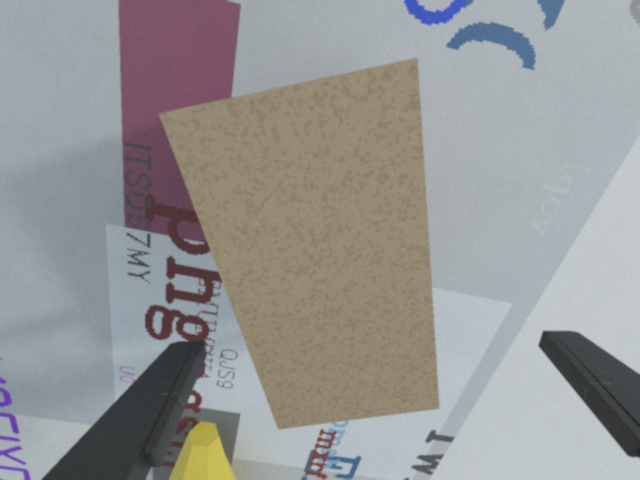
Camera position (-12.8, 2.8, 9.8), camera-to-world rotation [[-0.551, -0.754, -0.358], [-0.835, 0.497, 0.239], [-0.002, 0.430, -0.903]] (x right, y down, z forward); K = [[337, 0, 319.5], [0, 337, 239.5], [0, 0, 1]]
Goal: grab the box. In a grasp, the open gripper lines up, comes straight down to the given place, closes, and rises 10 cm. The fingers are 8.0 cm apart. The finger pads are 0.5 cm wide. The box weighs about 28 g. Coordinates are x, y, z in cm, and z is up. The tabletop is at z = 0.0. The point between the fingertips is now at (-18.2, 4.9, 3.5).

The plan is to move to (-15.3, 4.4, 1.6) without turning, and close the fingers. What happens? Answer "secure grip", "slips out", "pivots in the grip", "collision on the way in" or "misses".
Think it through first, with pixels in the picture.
Open fingertips: (167, 211) and (478, 201)
Their height above the table: 1.6 cm
Way in: clear.
The fingers overlap it by 3.5 cm from their tips.
Width at the pads: 3.4 cm
Once gripped, the pads press on it about 10° from head-on.
Weight: about 28 g
Center of mass: (326, 231), 0.3 cm horizontally from the middle of where it's gripped
The pads can hold that.
Answer: secure grip

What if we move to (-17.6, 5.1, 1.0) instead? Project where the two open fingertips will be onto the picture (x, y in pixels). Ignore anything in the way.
(212, 275) and (476, 266)

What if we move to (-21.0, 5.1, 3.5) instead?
(269, 414) and (565, 407)
